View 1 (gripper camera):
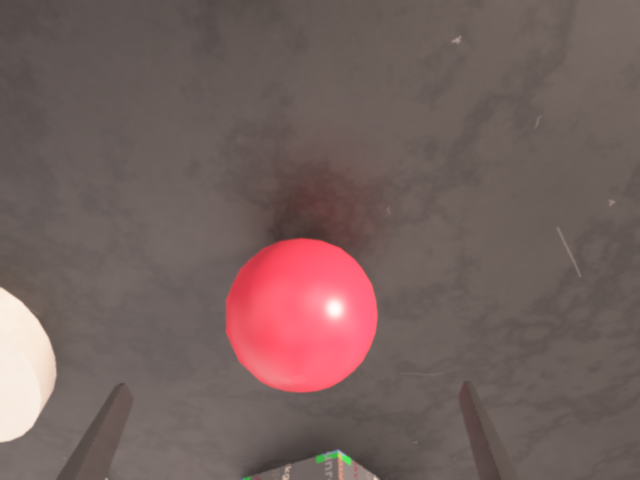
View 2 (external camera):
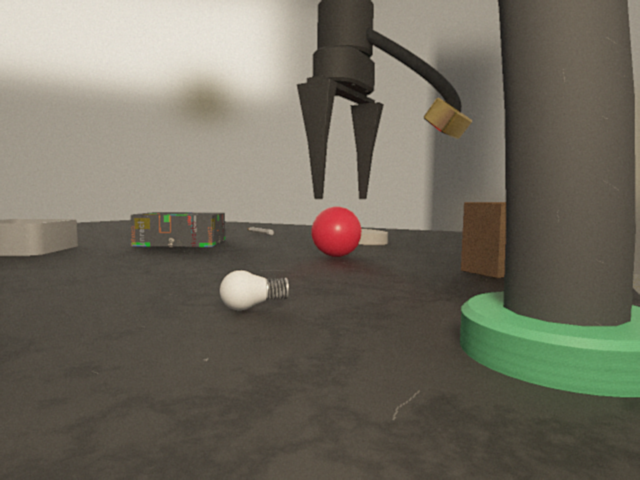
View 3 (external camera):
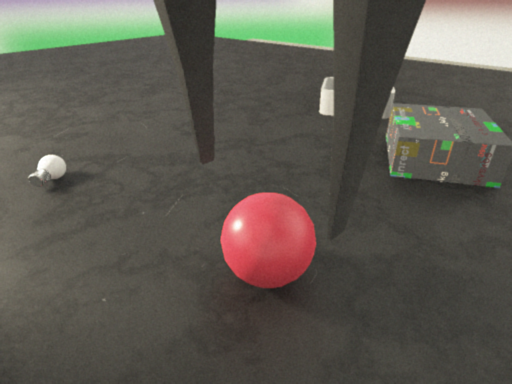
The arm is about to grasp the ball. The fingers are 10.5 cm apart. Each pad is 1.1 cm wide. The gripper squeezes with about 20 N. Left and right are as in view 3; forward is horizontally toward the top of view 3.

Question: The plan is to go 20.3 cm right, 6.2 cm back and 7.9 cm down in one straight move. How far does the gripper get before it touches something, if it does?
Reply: About 4.6 cm
